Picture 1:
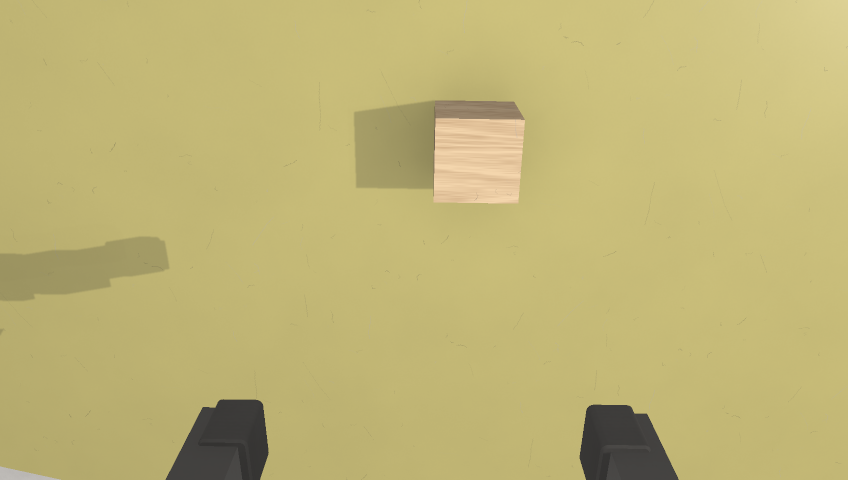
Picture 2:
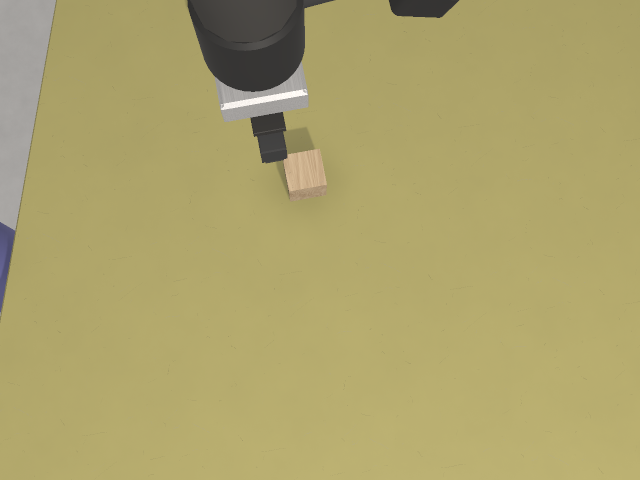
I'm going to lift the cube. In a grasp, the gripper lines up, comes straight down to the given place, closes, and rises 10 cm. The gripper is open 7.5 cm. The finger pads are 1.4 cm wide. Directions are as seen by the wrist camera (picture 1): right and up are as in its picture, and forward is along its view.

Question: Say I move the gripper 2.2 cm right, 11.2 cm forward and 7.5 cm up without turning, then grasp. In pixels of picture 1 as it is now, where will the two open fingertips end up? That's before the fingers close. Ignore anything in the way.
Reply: (386, 167) and (565, 169)

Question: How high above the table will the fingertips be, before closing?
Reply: 3.2 cm

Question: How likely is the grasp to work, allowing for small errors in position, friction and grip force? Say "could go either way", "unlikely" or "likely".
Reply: likely
